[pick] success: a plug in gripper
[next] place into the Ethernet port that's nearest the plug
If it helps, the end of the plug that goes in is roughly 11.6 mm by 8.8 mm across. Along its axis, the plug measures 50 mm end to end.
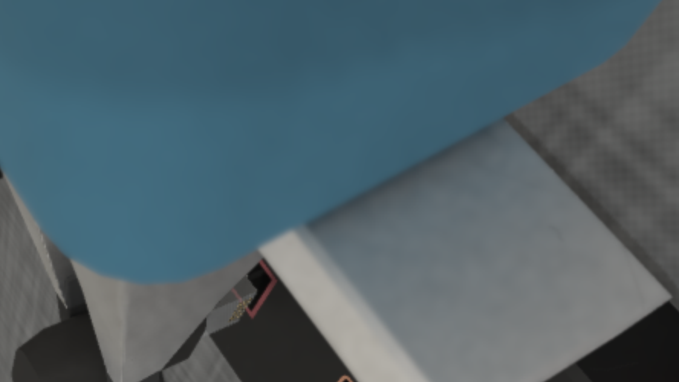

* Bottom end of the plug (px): [239, 294]
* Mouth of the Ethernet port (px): [252, 283]
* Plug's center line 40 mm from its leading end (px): [75, 363]
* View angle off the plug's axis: 55.6°
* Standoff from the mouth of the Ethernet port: 6.3 mm
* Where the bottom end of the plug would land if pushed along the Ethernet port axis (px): [262, 285]
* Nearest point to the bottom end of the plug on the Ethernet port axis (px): [229, 292]
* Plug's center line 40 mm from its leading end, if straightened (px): [75, 361]
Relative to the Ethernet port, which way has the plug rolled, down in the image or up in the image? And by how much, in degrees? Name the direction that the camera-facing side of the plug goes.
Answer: Down, 0.8°
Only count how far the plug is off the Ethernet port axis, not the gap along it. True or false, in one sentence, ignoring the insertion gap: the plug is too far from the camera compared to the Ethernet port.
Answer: False, it is not too far from the camera.
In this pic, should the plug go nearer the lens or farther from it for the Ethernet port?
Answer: Farther
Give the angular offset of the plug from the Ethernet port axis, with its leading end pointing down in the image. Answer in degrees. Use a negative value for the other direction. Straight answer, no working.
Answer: -0.6
